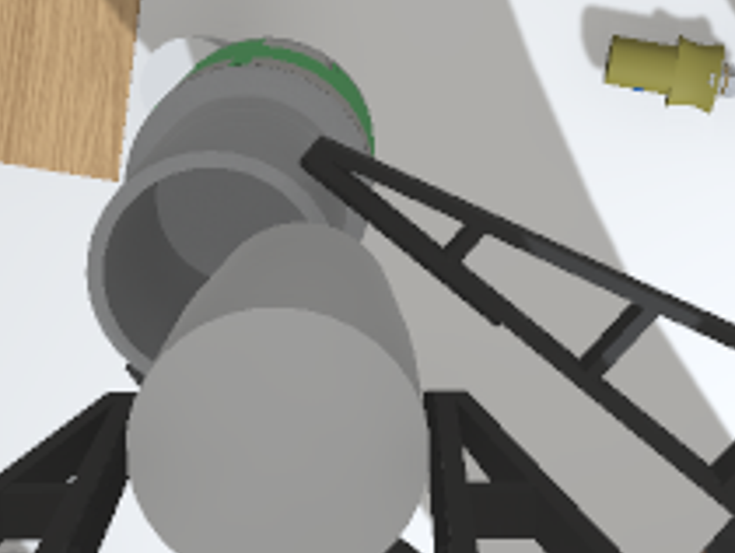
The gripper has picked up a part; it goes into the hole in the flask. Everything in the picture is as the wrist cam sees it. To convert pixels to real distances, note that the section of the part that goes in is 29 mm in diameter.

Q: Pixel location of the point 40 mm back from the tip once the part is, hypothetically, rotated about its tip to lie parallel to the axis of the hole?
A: (281, 427)

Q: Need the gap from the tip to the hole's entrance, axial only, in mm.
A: 3.1 mm

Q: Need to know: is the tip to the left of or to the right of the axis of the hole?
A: Right

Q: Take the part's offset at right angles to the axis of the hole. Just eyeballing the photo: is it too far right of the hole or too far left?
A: It's too far right.

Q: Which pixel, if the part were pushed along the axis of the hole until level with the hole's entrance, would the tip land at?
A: (303, 303)

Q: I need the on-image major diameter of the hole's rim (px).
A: 221 px

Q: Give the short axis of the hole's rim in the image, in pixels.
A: 211 px

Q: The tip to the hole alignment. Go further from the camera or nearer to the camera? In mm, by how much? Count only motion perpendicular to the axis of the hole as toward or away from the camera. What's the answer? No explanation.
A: Nearer, 0.2 mm

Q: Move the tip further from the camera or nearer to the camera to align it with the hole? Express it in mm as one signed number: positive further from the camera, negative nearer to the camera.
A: -0.2

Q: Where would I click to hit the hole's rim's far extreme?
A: (184, 376)

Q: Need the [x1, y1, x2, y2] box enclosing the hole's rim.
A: [102, 167, 323, 380]

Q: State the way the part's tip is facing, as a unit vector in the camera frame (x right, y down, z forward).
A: [0.01, -0.20, 0.98]

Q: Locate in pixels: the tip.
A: (302, 310)

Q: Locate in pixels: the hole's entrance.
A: (213, 275)
